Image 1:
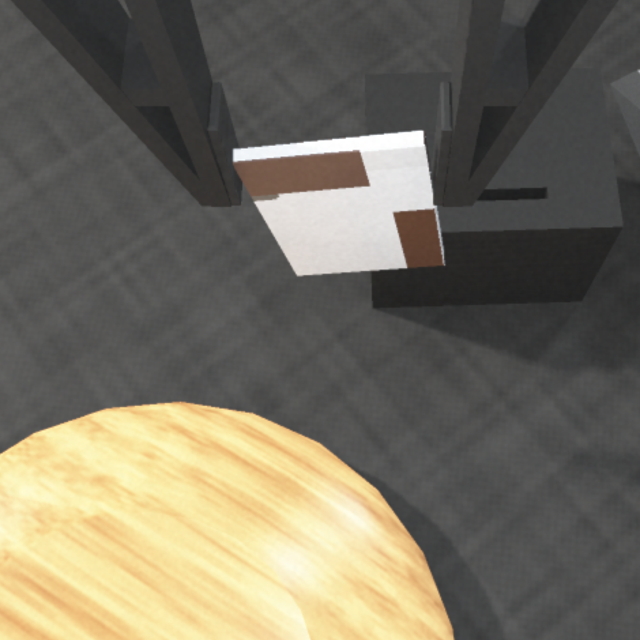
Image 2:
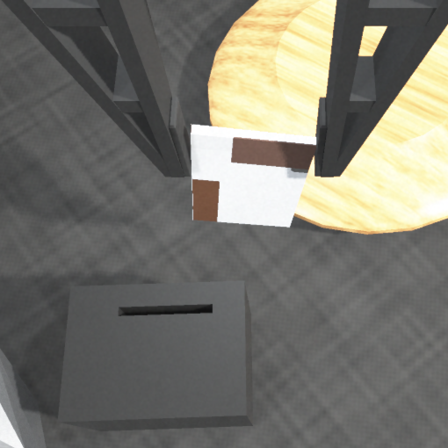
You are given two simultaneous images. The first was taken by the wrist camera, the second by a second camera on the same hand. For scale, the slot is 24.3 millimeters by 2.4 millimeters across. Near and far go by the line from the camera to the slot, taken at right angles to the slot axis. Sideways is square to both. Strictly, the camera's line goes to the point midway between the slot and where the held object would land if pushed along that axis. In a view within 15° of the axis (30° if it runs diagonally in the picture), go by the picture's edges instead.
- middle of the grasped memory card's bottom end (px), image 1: (369, 265)
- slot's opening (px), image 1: (481, 195)
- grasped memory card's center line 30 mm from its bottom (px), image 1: (330, 156)
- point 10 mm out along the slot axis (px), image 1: (488, 161)
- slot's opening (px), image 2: (165, 310)
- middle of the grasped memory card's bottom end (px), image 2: (242, 220)
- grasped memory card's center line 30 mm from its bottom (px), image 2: (254, 141)
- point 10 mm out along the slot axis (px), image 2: (156, 297)
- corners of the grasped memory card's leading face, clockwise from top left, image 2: (193, 212), (289, 220), (289, 227), (193, 220)
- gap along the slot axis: 10.7 mm
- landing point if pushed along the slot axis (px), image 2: (244, 239)
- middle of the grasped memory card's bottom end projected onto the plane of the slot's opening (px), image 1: (370, 295)

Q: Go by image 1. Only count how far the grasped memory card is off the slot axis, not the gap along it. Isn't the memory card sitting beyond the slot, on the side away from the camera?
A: No

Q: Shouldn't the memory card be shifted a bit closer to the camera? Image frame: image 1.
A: No

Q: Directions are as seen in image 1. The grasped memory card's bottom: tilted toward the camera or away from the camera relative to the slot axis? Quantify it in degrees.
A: away, 3°

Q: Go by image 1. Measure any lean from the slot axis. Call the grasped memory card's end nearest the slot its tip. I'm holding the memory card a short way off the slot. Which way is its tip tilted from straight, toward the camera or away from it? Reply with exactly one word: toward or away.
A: away

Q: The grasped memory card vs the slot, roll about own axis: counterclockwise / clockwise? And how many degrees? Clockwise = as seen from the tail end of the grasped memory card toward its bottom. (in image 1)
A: clockwise, 2°

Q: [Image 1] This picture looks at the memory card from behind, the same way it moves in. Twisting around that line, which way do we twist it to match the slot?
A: Counterclockwise.

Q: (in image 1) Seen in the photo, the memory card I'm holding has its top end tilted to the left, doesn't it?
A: Yes

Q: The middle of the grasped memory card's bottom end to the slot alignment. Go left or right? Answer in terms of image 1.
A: right

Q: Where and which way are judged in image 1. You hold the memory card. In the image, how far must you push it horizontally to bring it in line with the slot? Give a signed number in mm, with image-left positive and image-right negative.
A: -17.6 mm
